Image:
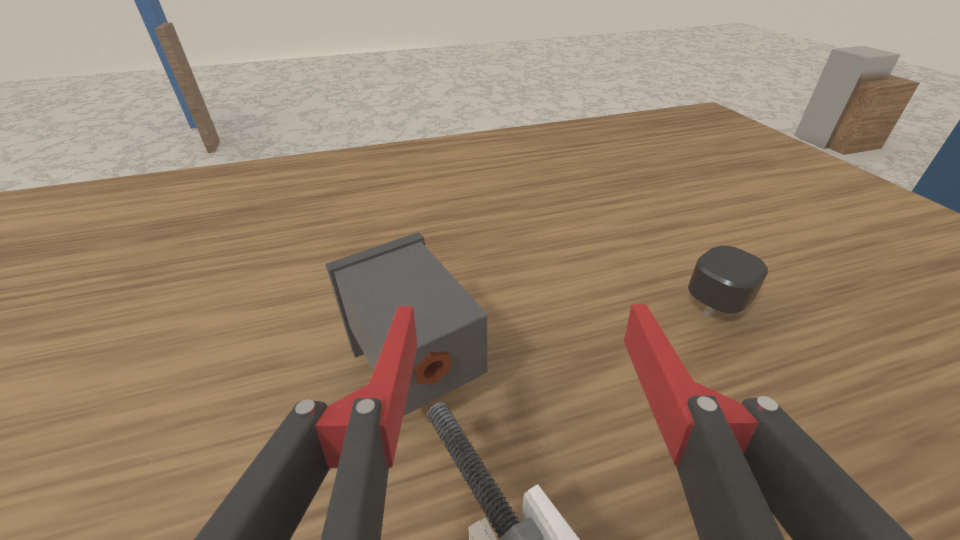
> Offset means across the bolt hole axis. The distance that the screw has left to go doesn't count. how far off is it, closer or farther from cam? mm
farther, 8.1 mm
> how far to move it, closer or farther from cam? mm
closer, 8.1 mm
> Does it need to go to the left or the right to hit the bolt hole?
right
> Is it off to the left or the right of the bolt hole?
left
